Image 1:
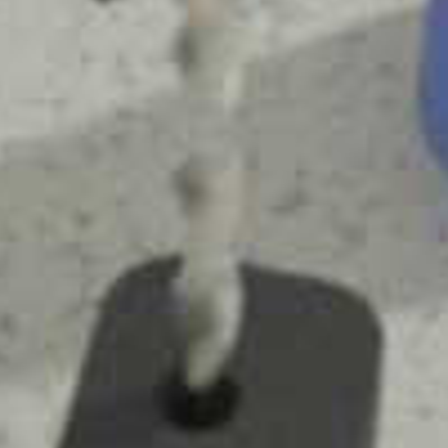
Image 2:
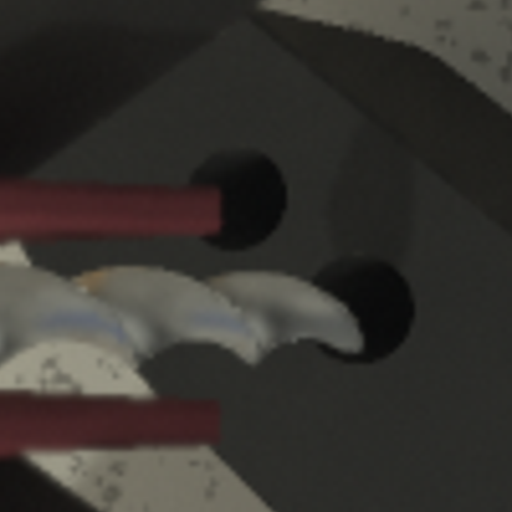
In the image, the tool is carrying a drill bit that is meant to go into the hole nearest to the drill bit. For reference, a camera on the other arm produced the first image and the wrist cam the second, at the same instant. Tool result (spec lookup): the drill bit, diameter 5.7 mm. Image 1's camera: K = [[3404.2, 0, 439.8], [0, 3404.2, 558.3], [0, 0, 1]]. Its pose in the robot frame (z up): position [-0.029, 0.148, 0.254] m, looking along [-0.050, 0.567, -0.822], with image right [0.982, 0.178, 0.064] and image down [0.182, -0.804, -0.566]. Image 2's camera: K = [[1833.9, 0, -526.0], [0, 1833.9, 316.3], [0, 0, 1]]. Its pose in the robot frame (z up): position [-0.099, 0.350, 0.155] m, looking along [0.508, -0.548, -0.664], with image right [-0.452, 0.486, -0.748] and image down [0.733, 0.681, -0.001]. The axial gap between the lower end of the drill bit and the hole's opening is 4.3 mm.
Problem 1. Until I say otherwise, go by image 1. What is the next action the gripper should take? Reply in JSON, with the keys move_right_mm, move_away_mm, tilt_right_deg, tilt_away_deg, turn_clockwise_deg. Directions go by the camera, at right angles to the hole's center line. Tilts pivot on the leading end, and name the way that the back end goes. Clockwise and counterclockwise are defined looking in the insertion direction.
{"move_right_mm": -0.5, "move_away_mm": -0.3, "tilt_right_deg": 0, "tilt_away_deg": 0, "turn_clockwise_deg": 0}
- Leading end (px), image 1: [203, 362]
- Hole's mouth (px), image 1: [196, 398]
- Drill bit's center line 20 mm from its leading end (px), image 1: [204, 200]
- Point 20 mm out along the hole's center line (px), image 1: [198, 240]
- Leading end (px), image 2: [328, 318]
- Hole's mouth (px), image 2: [357, 309]
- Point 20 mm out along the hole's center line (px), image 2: [209, 308]
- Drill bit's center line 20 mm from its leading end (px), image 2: [173, 318]
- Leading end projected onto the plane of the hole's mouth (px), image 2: [357, 318]
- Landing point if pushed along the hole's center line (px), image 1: [203, 394]
